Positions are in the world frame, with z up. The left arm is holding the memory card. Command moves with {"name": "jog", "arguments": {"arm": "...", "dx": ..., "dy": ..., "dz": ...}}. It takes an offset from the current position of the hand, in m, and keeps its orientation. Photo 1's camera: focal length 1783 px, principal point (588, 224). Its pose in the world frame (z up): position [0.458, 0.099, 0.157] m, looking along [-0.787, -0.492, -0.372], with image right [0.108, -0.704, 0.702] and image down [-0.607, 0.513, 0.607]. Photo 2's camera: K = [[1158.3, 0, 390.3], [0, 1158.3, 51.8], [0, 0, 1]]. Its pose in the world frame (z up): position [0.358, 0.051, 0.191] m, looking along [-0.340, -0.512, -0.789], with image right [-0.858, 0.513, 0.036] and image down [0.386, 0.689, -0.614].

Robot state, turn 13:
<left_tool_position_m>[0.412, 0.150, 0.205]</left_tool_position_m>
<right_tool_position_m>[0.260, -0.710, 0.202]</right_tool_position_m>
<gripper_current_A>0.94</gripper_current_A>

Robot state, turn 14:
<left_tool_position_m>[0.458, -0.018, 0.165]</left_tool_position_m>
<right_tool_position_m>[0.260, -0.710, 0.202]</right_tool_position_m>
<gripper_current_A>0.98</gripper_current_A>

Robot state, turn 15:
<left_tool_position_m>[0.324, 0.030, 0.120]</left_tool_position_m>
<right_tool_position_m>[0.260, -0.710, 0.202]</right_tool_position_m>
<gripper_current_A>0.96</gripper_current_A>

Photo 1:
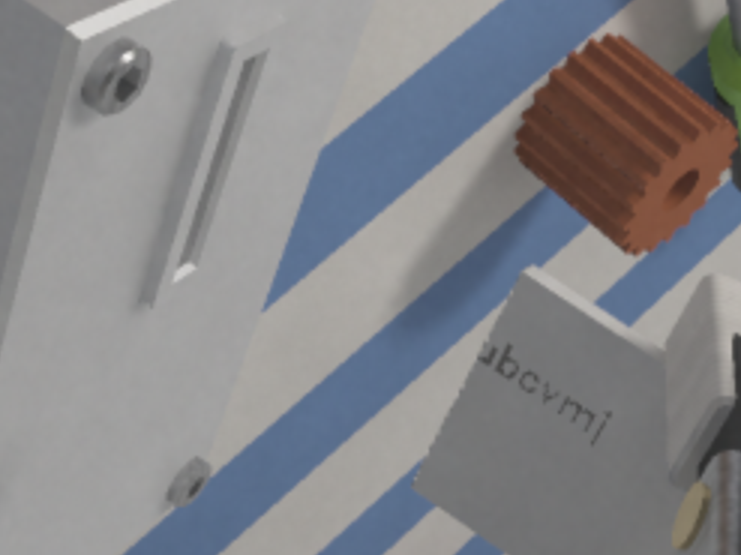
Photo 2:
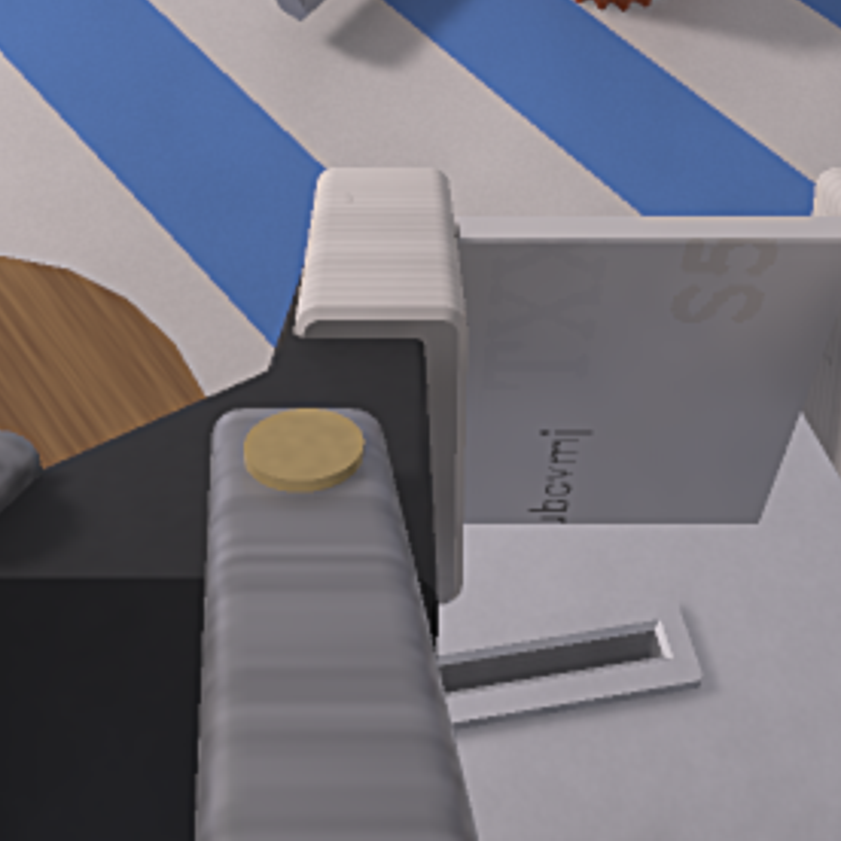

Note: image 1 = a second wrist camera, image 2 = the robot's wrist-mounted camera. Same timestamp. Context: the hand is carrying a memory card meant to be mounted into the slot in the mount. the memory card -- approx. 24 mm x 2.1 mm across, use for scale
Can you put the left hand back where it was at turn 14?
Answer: {"name": "jog", "arguments": {"arm": "left", "dx": 0.134, "dy": -0.048, "dz": 0.045}}
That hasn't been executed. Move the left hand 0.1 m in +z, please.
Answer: {"name": "jog", "arguments": {"arm": "left", "dx": 0.000, "dy": 0.000, "dz": 0.100}}
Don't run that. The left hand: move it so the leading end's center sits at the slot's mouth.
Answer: {"name": "jog", "arguments": {"arm": "left", "dx": 0.004, "dy": 0.004, "dz": -0.029}}
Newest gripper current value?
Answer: 0.96 A
